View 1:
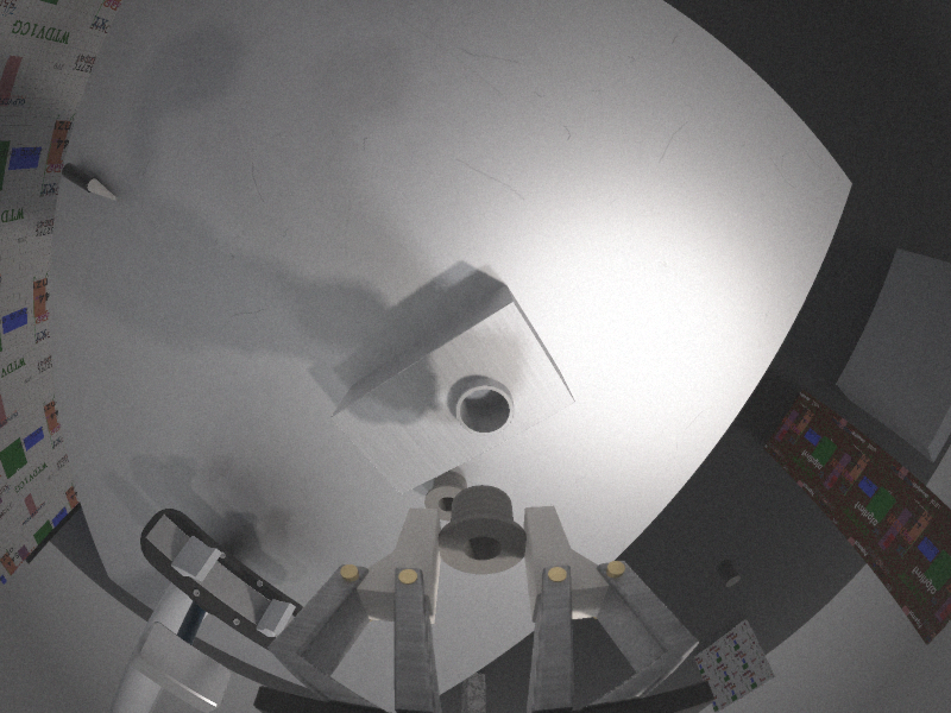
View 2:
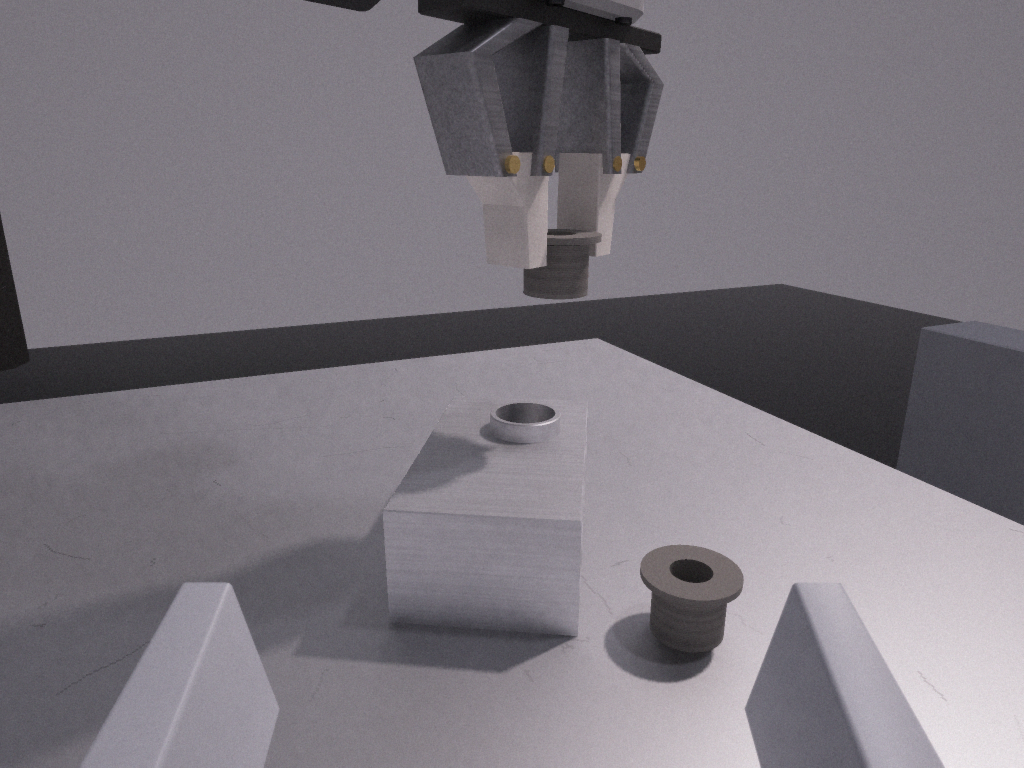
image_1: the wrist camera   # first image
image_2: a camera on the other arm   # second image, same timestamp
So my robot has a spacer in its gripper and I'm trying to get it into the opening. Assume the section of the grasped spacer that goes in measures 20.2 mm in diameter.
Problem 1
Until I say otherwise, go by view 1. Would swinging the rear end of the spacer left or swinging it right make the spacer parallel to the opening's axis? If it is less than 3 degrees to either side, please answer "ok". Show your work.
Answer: Leading end at (481, 507)
10 mm back along its center line: (482, 528)
If it were straight, that would be at (482, 528)
The difference has a component of 0.0 px right
At about 3.19 px/mm, that's 0.0 / 3.19 = 0.0 mm
Its rear end leans asin(0.0 / 10) = 0° that way
=> ok

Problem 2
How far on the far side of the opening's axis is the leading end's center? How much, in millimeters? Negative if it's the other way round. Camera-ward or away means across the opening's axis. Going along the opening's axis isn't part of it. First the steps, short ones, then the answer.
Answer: View 1: leading end at (481, 507), opening at (484, 411)
View 2: leading end at (555, 293), opening at (525, 412)
Let g be the gap along the axis, d the offset away from view 1's camera, and s the offset to the right in view 1
s ≈ -1.8 mm
In view 1 it looks 32.4 mm out along the axis: 0.49 g + 0.87 d + 0.01 s = 32.4
In view 2 it looks 37.6 mm out along the axis: 0.94 g - 0.21 d + 0.27 s = 37.6
Solving: g = 43.4 mm, d = 12.8 mm
=> 12.8

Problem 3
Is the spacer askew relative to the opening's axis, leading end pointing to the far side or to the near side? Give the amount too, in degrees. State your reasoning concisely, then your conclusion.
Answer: Leading end at (481, 507)
10 mm back along its center line: (482, 528)
If it were straight, that would be at (482, 528)
The difference has a component of 0.3 px to the far side
At about 2.12 px/mm, that's 0.3 / 2.12 = 0.1 mm
Its rear end leans asin(0.1 / 10) = 1° that way, so its leading end points to the near side
=> Near side, 1 degree

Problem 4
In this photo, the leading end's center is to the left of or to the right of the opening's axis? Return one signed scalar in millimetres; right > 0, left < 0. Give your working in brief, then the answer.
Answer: Leading end at (481, 507), opening at (484, 411)
Gap along the axis ≈ 43.4 mm
Pushed straight in, it lands at (481, 438)
Its miss has a component of 4.4 px left
Scale that way ≈ 2.38 px/mm
Offset = 4.4 / 2.38 = 1.8 mm
=> -1.8

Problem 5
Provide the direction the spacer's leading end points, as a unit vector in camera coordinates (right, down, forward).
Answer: [0.00, -0.37, 0.93]

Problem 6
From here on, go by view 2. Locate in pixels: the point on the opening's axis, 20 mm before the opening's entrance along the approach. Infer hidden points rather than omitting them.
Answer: (525, 356)

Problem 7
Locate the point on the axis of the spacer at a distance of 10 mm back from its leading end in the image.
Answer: (556, 261)

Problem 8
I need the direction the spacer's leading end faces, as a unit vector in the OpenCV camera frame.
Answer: [-0.01, 0.95, 0.31]

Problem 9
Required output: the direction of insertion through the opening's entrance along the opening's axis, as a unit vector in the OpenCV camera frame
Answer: [0.00, 0.95, 0.30]

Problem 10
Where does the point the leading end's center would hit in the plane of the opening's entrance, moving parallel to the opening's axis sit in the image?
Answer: (553, 422)

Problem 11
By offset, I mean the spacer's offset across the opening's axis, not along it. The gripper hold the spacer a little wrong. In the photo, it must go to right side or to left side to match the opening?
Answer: Left side

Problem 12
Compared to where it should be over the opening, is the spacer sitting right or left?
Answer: right
